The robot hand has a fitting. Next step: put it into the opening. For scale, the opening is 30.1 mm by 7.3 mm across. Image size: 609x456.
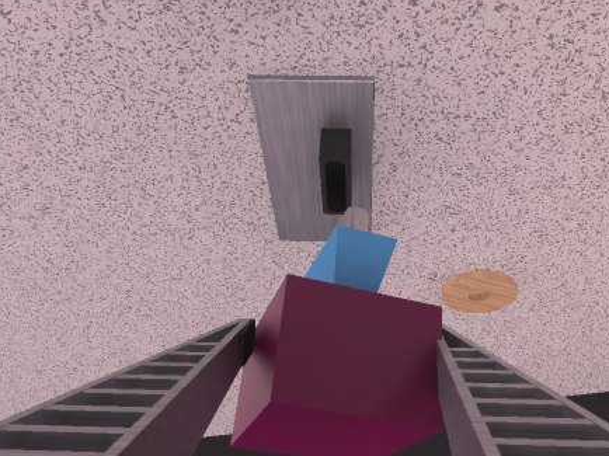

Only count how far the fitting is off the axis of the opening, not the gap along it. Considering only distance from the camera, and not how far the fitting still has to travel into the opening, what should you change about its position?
Move it farther from the camera
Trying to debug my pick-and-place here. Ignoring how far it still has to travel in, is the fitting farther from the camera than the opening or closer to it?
Closer
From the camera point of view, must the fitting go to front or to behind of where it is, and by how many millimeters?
To behind, 28.5 mm
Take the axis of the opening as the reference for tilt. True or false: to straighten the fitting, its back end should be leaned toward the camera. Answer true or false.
true
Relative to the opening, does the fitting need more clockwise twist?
No.
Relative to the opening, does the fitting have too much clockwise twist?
Yes.
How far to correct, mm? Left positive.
3.3 mm
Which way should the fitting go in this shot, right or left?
It should go left.
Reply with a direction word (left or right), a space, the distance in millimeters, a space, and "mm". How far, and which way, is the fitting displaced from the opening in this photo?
right 3.3 mm
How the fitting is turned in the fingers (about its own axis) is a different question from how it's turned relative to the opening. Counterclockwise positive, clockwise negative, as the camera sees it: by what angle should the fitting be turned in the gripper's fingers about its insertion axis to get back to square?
20°
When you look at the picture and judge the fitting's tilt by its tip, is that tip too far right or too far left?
The tip is too far right.
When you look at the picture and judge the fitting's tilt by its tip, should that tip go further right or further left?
The tip should go further left.
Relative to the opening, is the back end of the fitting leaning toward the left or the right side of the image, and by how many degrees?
Toward the left side, 2 degrees
